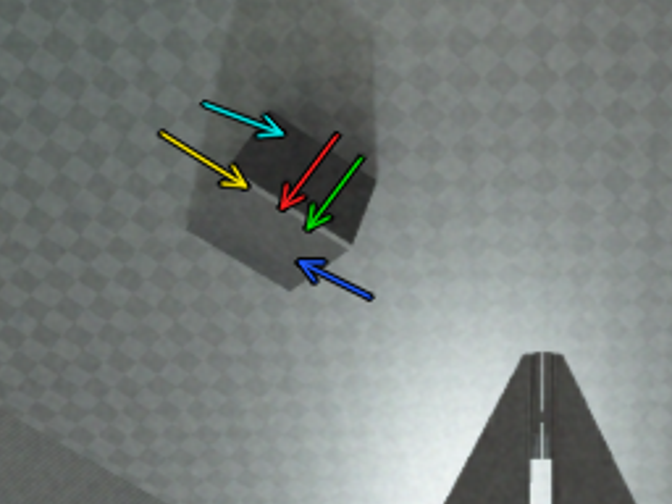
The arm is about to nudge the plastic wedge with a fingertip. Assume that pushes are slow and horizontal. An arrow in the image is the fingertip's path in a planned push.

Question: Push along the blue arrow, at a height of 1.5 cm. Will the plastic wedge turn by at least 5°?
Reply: Yes

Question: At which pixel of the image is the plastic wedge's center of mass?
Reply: (282, 207)

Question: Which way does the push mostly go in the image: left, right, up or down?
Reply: left

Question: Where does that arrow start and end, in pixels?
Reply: From (369, 297) to (300, 262)
